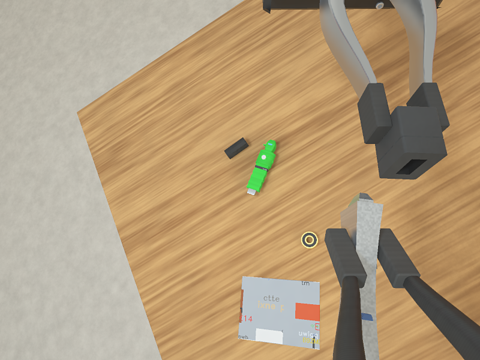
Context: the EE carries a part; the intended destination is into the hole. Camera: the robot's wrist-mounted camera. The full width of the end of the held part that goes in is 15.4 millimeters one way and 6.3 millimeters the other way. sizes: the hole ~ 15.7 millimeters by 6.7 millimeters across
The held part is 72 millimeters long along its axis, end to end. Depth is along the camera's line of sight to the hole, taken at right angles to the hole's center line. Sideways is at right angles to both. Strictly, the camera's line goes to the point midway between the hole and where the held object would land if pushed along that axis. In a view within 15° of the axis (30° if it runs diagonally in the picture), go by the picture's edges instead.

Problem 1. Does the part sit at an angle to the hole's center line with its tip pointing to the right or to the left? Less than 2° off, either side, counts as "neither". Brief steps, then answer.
Tip at (360, 195)
20 mm back along its center line: (358, 237)
If it were straight, that would be at (365, 237)
The difference has a component of 6.3 px to the left
At about 2.36 px/mm, that's 6.3 / 2.36 = 2.7 mm
Its tail end leans asin(2.7 / 20) = 8° that way, so its tip points to the right
Answer: right

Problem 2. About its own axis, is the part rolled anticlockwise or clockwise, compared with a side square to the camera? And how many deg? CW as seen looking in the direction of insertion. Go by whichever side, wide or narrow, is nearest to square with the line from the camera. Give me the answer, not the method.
clockwise, 19°

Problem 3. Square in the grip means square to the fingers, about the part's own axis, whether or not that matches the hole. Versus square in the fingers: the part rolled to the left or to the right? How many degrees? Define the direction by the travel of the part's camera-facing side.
left, 1°

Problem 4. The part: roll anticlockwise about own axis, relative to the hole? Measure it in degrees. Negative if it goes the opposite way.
0

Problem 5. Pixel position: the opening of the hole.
(410, 167)

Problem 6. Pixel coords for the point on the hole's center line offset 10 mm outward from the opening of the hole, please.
(414, 187)

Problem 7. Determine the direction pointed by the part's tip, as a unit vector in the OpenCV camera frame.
[0.14, -0.95, 0.29]

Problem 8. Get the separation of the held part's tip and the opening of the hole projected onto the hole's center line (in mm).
11.0 mm

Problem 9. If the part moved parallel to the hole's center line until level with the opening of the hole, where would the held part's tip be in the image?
(358, 173)
